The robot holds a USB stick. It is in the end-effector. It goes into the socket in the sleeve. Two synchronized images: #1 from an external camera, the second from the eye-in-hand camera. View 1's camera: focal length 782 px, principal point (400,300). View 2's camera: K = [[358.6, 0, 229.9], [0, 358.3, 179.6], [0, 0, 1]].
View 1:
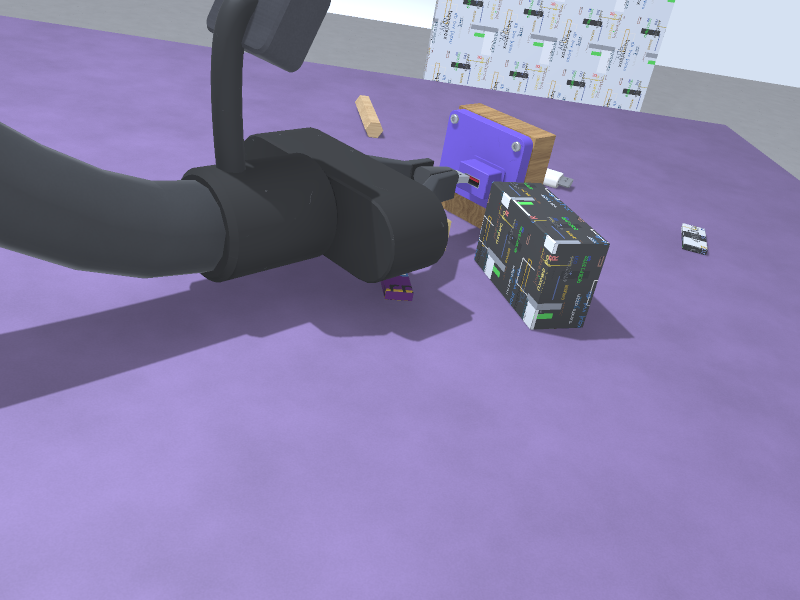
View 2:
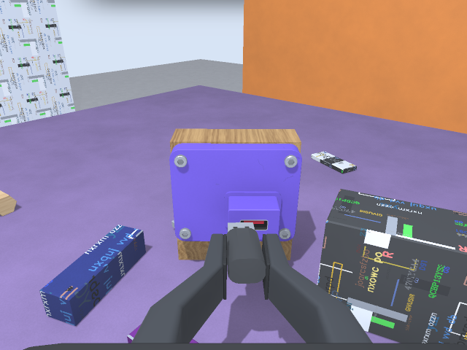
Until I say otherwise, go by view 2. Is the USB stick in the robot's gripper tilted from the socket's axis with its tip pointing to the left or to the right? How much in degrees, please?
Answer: left, 2.8°
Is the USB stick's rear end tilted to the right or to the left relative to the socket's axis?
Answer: right
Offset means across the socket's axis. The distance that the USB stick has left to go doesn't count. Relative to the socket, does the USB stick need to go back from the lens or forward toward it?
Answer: Back from the lens, 1.1 mm.
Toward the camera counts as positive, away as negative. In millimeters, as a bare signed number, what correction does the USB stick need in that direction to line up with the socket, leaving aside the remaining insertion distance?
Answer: -1.1
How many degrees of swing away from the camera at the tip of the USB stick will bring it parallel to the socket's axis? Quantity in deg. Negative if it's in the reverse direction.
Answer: -8.6
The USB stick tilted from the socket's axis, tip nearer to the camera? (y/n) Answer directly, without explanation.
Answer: no
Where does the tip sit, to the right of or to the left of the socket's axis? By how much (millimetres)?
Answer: left, 6.4 mm
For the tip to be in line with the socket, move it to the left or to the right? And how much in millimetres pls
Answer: right, 6.4 mm
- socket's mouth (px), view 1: (471,180)
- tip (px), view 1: (461,176)
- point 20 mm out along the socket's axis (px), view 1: (450,185)
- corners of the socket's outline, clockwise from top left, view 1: (465,173), (479,180), (478,188), (463,180)
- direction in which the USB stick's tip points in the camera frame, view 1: [0.66, -0.12, 0.74]
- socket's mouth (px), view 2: (253,225)
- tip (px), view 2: (240,226)
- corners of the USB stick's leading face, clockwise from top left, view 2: (227,222), (253,222), (253,230), (227,231)
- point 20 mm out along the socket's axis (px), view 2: (256,250)
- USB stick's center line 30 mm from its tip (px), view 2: (245,258)
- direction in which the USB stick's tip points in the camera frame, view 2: [-0.04, -0.29, 0.96]
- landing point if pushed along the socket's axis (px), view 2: (240,224)
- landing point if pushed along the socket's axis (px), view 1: (464,175)
